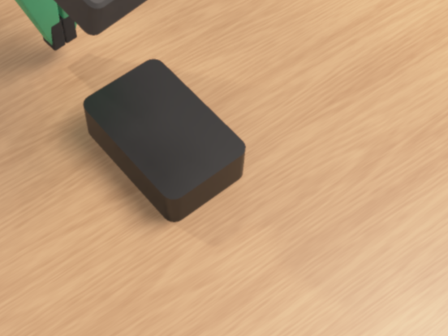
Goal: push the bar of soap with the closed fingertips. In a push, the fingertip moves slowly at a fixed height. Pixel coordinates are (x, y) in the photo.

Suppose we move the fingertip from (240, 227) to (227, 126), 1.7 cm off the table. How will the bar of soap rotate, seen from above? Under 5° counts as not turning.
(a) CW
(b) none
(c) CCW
c
